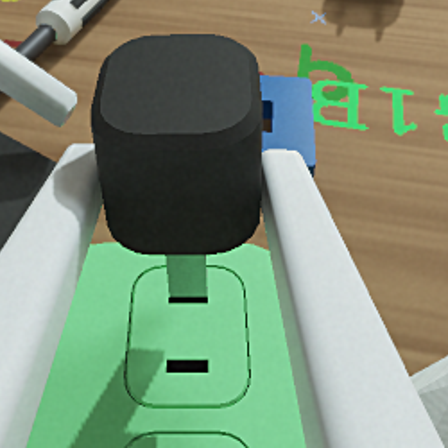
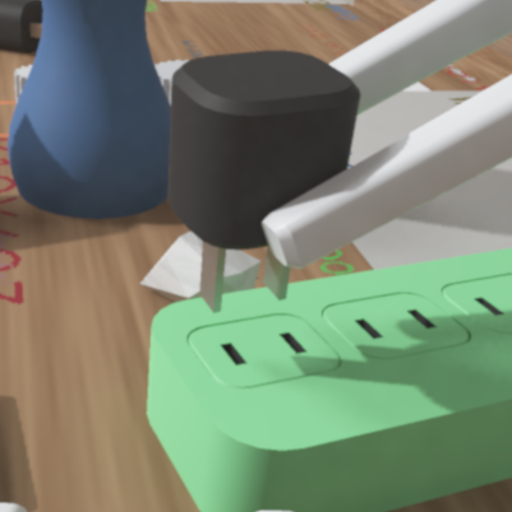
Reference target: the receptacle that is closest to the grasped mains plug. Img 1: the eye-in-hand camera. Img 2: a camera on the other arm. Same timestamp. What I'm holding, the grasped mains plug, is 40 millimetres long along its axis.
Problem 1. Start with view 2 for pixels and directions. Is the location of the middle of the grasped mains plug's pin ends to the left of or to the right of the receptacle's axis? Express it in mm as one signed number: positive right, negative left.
-5.1
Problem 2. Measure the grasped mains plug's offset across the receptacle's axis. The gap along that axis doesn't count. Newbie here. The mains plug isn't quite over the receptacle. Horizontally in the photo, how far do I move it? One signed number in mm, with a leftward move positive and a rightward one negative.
-5.1 mm
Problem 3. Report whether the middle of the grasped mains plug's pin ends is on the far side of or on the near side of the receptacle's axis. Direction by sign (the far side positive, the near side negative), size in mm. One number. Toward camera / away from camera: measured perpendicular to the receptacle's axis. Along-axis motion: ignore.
-2.6
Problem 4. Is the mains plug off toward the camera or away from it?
toward
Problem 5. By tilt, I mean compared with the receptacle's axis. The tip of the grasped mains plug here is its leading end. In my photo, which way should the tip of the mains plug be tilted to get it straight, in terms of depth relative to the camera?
Toward the camera
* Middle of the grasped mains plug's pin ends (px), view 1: (189, 261)
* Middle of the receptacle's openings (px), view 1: (187, 330)
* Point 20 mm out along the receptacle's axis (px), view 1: (186, 261)
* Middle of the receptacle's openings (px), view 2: (263, 348)
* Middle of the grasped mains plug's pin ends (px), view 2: (242, 298)
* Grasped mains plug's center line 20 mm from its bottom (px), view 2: (252, 196)
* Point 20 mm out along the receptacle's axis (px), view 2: (277, 254)
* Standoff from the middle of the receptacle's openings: 11.8 mm
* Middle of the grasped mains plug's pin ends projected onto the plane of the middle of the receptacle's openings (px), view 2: (235, 352)
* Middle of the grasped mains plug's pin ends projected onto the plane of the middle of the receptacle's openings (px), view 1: (190, 301)
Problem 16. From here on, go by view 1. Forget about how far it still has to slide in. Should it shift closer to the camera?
Yes
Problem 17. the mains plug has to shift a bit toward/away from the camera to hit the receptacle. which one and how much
toward, 5.7 mm
